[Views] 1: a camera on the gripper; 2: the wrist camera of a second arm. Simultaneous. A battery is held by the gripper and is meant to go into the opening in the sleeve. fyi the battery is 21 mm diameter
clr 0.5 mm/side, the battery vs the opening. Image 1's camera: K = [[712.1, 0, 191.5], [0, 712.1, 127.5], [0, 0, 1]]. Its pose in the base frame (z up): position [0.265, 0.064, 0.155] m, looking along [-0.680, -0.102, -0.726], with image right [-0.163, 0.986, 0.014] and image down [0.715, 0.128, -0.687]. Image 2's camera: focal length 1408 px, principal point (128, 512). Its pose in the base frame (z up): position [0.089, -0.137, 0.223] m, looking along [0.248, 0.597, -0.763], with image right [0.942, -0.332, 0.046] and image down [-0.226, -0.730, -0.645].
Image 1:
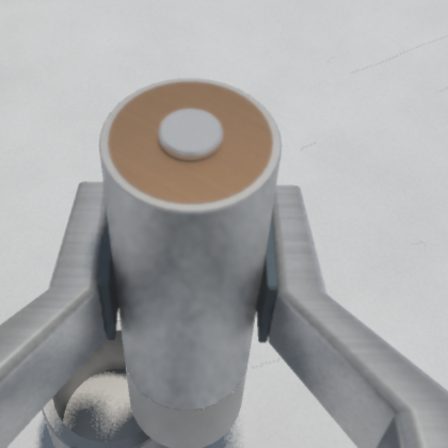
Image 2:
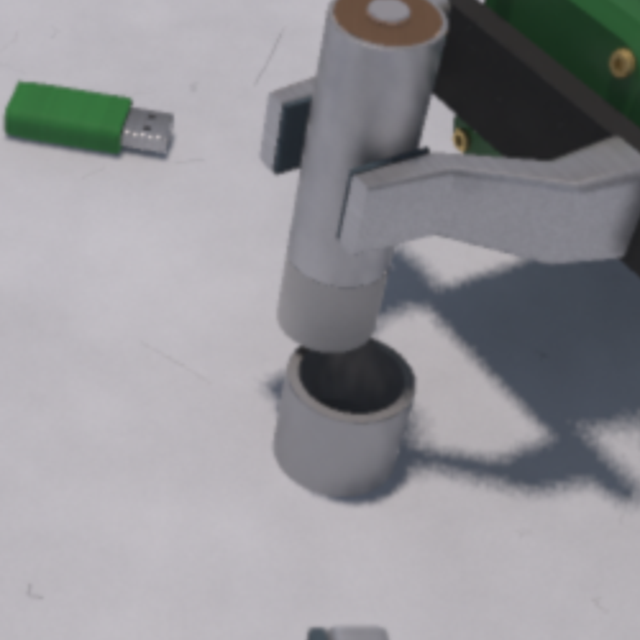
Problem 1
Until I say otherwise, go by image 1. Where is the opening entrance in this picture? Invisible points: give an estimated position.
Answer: (110, 382)
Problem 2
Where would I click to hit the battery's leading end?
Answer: (185, 392)
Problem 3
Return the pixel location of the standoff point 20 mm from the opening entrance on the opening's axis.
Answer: (102, 333)
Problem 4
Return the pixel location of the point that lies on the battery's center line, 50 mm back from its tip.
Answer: (188, 237)
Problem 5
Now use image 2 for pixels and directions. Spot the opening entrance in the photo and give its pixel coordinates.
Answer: (351, 376)
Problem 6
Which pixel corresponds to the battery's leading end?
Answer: (325, 319)
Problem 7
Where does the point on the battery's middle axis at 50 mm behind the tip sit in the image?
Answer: (367, 115)
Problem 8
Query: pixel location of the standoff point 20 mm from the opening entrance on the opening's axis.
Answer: (368, 302)
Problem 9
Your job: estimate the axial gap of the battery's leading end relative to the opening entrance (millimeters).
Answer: 2.6 mm
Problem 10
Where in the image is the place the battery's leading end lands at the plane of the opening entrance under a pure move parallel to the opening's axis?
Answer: (323, 328)
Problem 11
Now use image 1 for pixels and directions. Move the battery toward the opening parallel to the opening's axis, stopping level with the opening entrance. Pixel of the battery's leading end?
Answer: (185, 398)
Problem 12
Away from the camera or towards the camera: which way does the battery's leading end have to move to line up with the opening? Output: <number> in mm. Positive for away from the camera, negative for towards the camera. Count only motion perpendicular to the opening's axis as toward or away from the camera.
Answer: +4.5
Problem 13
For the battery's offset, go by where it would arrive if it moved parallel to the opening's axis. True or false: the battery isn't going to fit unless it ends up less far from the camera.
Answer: False
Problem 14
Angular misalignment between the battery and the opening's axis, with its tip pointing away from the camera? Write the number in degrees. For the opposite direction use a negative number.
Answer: 0
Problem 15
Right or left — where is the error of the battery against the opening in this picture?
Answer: Right
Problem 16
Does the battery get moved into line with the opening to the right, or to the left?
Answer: left
